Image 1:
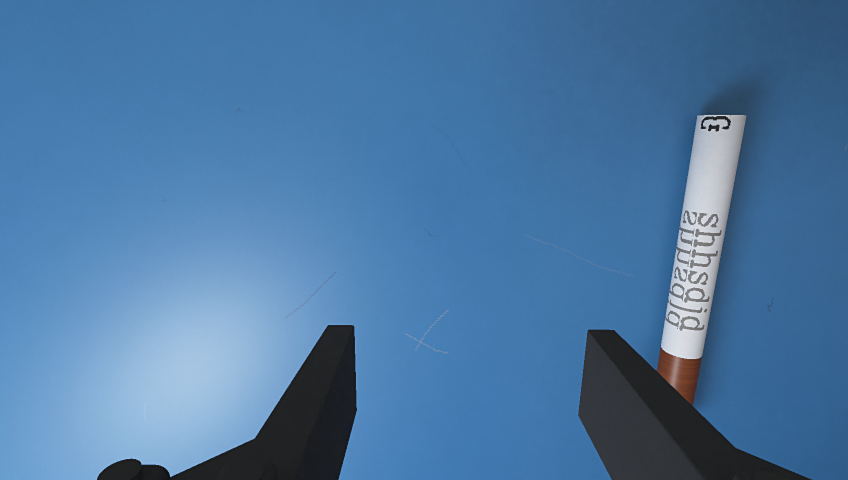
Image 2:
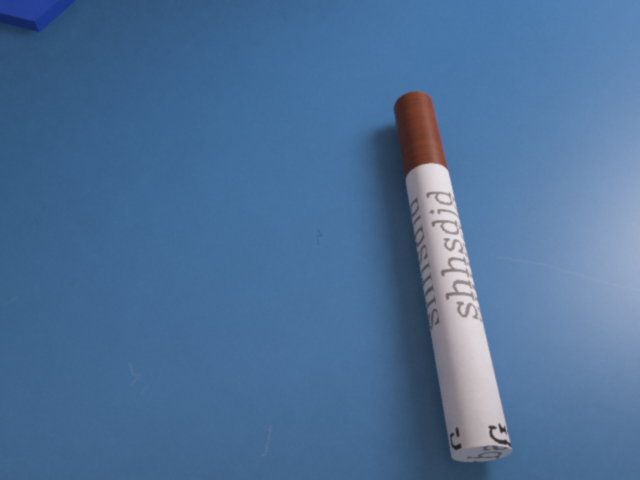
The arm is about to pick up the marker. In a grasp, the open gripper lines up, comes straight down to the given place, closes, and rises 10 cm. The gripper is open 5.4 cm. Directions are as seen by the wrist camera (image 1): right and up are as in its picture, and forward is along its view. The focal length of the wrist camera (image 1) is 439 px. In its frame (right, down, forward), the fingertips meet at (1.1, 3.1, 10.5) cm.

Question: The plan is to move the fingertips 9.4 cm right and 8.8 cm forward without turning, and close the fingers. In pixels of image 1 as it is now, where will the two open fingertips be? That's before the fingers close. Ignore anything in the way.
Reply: (601, 310) and (725, 312)

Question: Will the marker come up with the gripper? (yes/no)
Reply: yes

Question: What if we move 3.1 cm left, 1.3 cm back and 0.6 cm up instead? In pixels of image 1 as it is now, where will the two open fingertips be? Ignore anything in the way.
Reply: (199, 358) and (456, 363)

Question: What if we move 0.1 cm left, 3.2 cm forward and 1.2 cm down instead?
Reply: (367, 377) and (541, 380)

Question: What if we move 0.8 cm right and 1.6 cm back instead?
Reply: (384, 392) and (651, 397)

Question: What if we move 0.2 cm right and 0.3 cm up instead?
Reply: (365, 356) and (592, 360)
